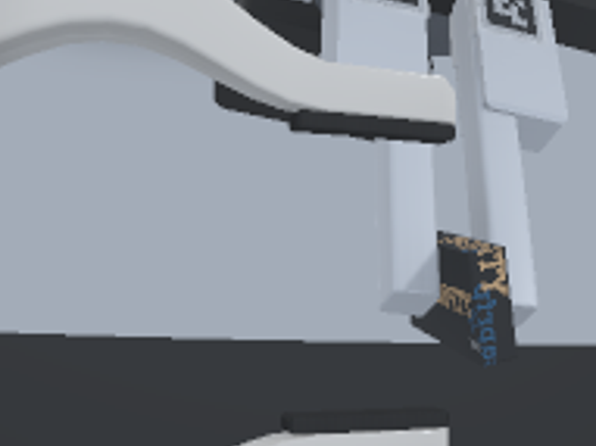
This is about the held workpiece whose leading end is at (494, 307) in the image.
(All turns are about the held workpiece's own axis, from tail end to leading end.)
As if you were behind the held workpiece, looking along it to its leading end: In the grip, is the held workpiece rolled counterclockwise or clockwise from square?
clockwise
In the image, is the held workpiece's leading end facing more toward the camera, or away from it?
toward
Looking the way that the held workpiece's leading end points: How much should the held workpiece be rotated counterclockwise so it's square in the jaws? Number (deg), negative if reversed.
17.8
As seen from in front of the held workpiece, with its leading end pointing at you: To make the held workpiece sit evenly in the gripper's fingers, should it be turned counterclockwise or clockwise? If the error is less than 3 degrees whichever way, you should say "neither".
clockwise
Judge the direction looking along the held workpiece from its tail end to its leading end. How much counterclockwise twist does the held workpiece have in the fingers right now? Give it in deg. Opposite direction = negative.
-17.8
